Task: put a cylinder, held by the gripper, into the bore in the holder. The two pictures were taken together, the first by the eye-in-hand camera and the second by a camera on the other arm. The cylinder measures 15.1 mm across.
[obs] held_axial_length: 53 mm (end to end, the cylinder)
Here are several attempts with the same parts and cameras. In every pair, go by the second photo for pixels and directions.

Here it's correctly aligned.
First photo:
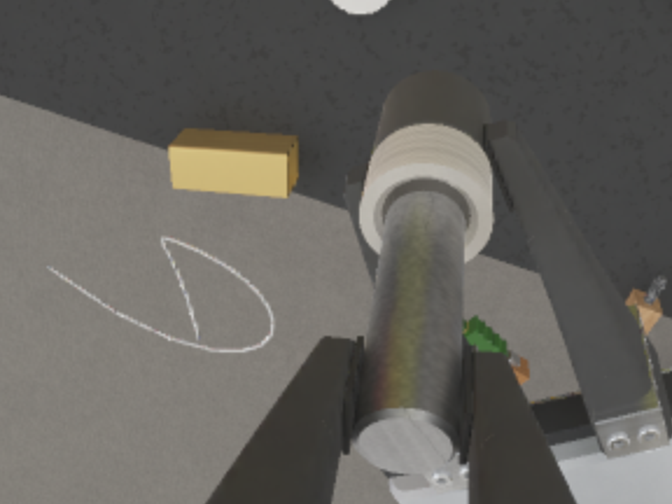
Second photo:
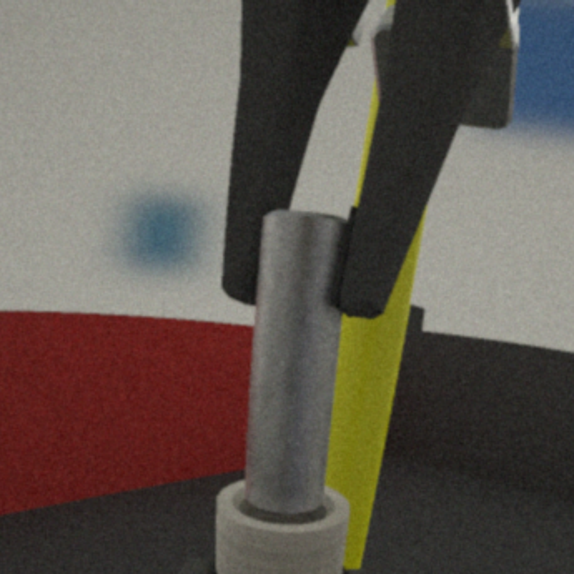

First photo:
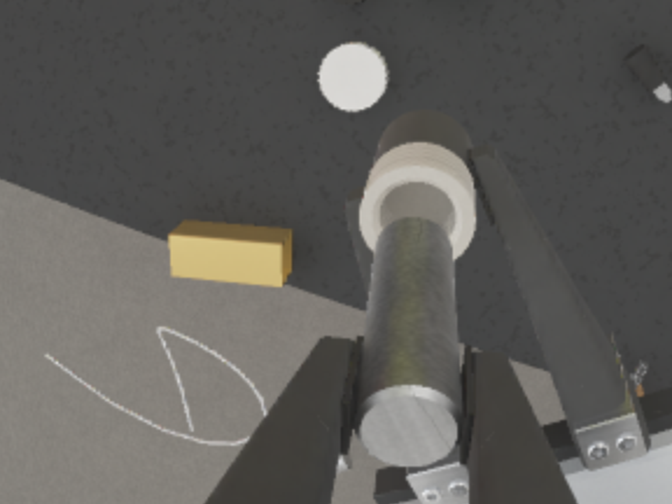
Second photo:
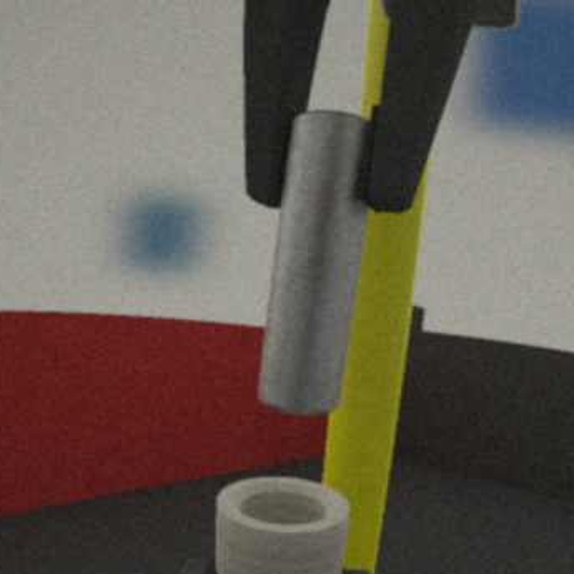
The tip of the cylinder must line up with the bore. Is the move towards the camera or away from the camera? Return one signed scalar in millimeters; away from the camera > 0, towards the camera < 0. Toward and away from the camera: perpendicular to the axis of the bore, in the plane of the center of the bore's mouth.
-2.4

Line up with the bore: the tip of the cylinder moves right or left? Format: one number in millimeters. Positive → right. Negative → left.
-1.3
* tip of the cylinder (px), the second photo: [298, 404]
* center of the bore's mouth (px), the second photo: [283, 501]

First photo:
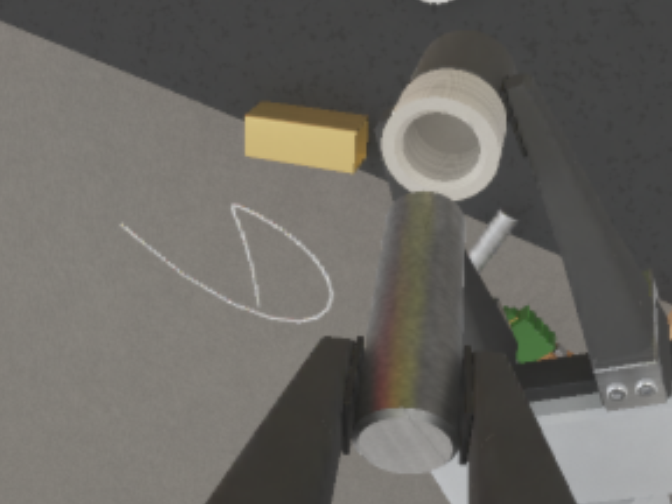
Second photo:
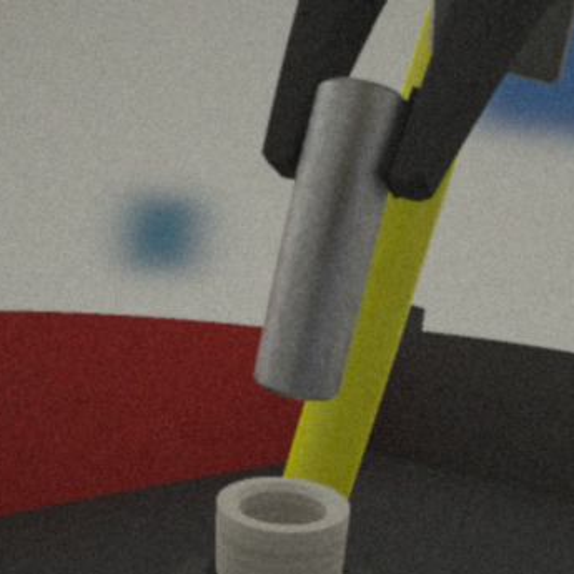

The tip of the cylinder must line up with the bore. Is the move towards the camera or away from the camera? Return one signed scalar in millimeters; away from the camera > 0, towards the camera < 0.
2.6

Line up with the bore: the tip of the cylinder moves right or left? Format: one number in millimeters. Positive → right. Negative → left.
-0.6
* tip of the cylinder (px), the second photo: [295, 388]
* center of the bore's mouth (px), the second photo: [283, 501]
